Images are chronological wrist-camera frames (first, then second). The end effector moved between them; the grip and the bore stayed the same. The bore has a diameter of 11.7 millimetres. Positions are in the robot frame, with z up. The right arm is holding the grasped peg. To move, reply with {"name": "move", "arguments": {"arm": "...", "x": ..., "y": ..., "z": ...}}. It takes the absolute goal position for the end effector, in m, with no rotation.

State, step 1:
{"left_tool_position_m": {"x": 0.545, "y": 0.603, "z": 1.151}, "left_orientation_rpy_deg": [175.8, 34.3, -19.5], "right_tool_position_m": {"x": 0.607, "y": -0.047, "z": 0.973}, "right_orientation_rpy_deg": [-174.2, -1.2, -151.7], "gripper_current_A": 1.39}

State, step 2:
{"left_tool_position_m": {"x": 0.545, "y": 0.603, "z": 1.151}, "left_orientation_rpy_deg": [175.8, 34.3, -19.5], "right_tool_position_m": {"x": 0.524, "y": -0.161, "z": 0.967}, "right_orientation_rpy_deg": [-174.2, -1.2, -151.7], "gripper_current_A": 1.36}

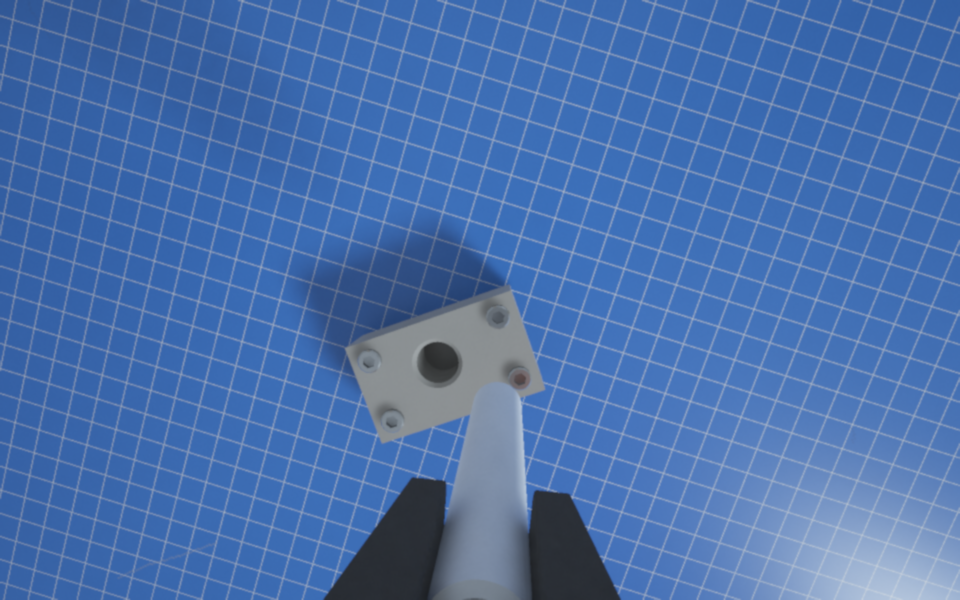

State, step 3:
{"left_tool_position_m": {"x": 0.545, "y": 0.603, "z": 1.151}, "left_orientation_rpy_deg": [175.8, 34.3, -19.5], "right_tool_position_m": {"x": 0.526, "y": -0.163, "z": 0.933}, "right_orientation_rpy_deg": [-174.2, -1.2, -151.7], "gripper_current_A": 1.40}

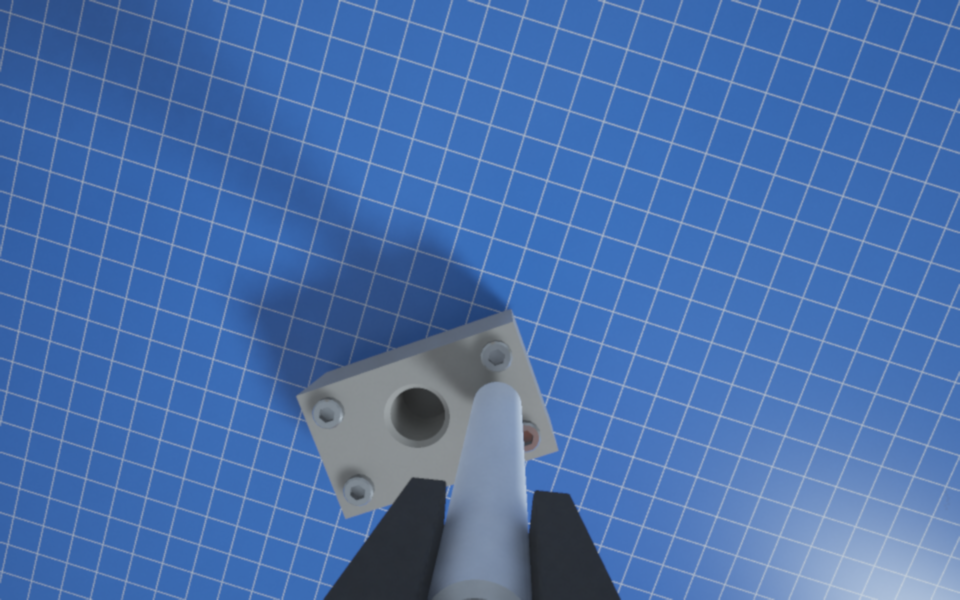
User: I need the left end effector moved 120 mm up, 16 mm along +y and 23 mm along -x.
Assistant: {"name": "move", "arguments": {"arm": "left", "x": 0.522, "y": 0.619, "z": 1.271}}
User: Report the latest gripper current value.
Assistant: 1.40 A
